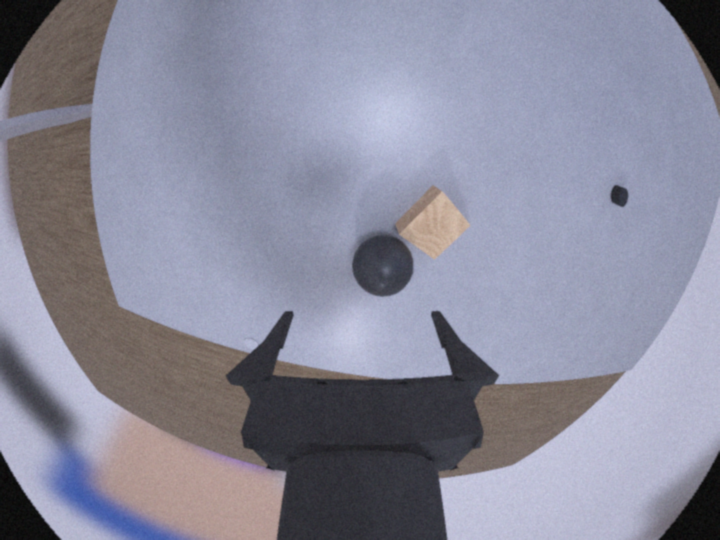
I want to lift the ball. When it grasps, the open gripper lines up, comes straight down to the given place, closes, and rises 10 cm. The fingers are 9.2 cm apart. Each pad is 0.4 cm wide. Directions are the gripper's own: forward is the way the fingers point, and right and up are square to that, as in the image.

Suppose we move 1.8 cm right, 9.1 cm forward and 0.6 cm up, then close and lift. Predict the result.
It slips out as the fingers close.

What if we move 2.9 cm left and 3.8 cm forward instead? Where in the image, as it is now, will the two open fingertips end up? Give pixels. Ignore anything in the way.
[270, 282] and [384, 282]

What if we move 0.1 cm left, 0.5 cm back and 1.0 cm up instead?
[287, 305] and [432, 305]

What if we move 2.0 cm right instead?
[322, 313] and [457, 311]

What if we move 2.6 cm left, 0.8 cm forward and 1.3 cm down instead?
[266, 318] and [390, 320]

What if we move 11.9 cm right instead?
[467, 311] and [560, 304]

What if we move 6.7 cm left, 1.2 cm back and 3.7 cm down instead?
[220, 354] and [333, 363]

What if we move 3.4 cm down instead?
[301, 348] and [423, 347]

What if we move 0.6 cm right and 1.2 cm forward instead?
[305, 302] and [435, 301]
